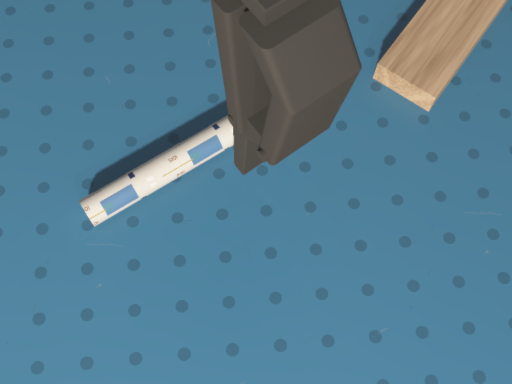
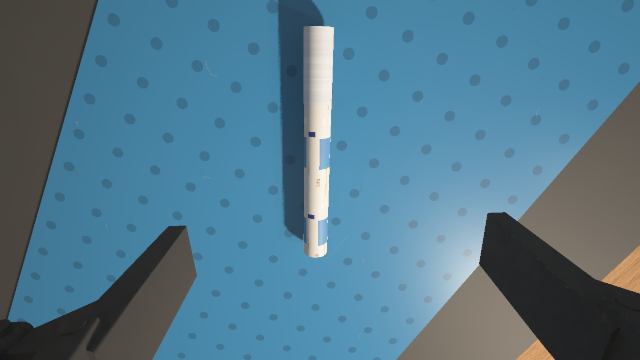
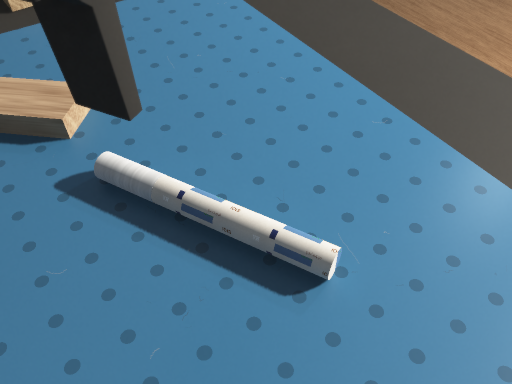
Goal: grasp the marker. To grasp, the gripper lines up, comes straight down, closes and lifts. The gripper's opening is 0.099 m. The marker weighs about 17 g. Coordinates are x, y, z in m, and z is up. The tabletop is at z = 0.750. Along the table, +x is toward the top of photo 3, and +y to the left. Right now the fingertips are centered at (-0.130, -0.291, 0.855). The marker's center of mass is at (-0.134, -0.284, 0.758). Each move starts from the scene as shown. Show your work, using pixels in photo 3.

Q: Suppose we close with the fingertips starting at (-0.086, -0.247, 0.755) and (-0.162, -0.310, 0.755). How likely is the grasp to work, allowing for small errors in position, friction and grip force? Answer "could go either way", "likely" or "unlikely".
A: Open fingertips: (150, 152) and (257, 257)
Their height above the table: 0.005 m
Way in: a finger hits the marker at (274, 233).
Answer: unlikely

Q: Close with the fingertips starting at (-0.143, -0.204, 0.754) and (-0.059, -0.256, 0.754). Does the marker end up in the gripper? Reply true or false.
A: Open fingertips: (48, 231) and (171, 124)
Their height above the table: 0.004 m
Way in: clear.
The fingers overlap it by 0.012 m from their tips.
Width at the pads: 0.015 m
Once gripped, the pads press on it head-on.
Weight: about 17 g
Center of mass: (207, 209), 0.063 m horizontally from the middle of where it's gripped
The pads can hold that.
Answer: true
